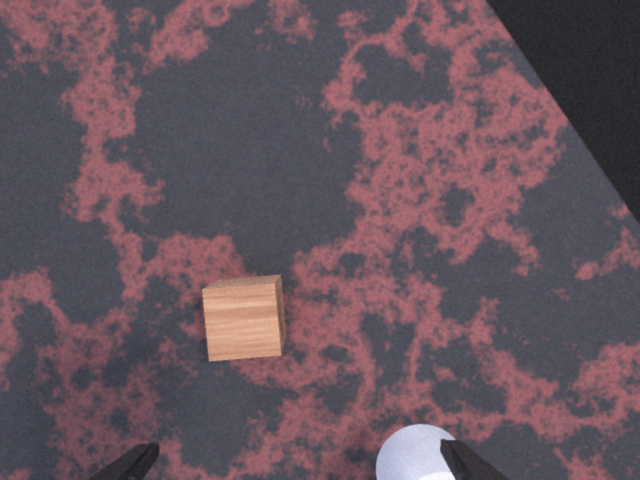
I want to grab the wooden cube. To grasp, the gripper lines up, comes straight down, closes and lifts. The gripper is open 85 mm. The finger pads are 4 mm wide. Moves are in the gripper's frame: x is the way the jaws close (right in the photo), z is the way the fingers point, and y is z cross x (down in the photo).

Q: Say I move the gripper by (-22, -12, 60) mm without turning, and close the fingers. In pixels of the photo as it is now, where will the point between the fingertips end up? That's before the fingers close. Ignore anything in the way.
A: (254, 351)

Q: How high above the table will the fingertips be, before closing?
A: 8 mm

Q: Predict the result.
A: A finger catches its edge, and pushes it aside.

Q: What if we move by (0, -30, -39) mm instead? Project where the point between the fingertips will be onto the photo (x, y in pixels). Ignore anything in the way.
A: (290, 400)
